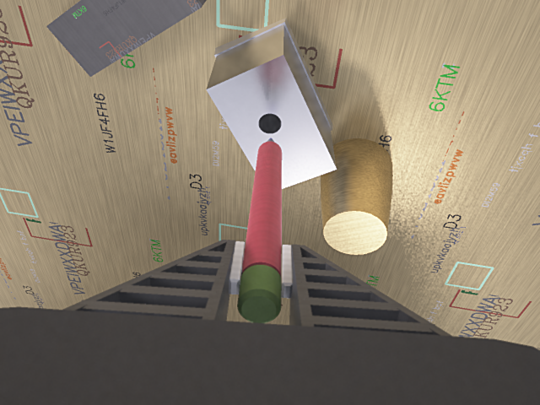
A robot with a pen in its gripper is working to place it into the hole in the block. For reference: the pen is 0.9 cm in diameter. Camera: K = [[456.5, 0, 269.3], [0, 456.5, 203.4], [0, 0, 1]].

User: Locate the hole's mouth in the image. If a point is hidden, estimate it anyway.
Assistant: [269, 123]
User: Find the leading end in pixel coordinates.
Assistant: [270, 138]
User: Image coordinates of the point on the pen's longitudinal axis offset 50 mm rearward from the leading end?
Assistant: [267, 193]
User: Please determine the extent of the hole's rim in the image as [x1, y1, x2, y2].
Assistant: [258, 113, 281, 133]
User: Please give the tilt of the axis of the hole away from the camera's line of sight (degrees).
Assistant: 29°
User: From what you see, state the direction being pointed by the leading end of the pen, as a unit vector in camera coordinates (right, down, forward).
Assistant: [0.03, -0.46, 0.89]
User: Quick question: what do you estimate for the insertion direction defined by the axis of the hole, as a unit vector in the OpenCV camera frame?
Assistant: [0.03, -0.63, 0.77]
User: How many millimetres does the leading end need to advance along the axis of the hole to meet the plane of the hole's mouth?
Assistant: 11.2 mm
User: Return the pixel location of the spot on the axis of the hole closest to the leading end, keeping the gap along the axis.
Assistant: [269, 137]
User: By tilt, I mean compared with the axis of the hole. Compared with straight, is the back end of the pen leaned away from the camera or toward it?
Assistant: Toward the camera
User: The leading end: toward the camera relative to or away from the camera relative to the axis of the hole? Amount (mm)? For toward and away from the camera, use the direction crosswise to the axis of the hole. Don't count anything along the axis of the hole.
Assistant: Away, 0.5 mm
